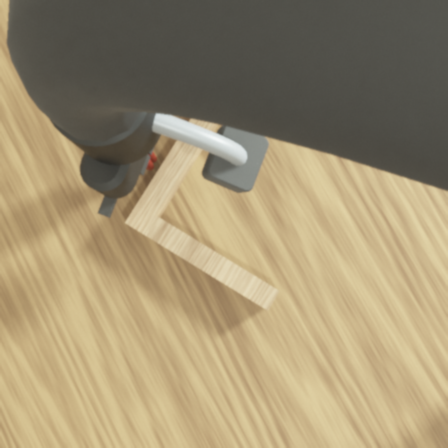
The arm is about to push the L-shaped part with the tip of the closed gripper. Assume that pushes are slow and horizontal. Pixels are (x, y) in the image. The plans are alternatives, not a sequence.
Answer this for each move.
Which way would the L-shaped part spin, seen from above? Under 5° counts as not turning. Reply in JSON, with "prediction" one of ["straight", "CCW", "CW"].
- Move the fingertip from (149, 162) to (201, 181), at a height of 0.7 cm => {"prediction": "CW"}
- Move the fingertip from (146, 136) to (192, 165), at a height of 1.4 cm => {"prediction": "CW"}
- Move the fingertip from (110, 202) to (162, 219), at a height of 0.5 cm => {"prediction": "CCW"}
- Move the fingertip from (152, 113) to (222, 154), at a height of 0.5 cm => {"prediction": "CW"}
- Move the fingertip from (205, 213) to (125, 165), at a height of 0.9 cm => {"prediction": "straight"}
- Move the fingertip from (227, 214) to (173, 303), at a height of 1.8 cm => {"prediction": "CW"}
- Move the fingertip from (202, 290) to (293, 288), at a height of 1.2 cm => {"prediction": "CCW"}
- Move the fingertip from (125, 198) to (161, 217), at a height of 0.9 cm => {"prediction": "CCW"}
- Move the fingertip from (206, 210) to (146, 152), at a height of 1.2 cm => {"prediction": "straight"}
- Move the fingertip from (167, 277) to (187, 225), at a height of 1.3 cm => {"prediction": "straight"}
